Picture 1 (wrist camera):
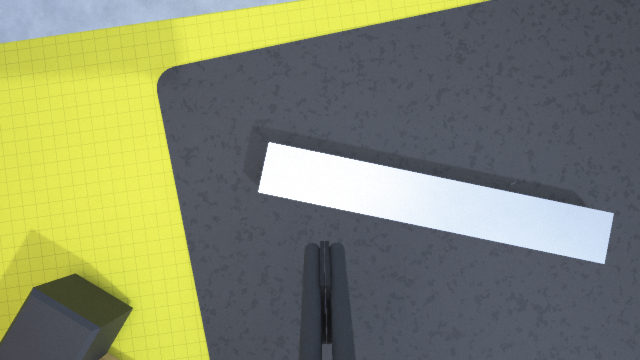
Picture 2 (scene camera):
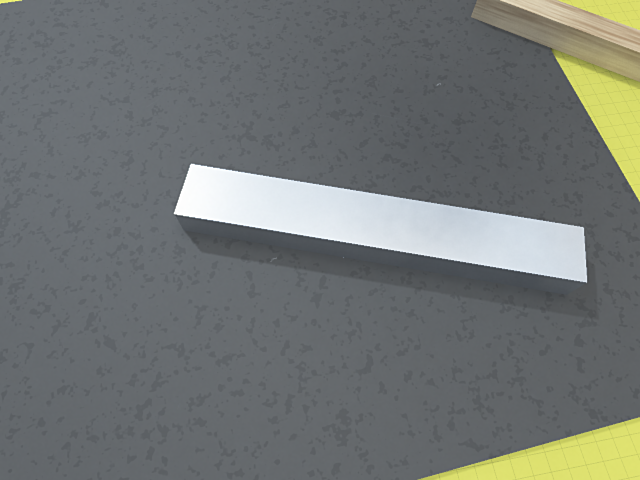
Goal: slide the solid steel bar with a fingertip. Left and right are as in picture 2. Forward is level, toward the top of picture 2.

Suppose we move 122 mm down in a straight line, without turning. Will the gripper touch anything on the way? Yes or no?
No
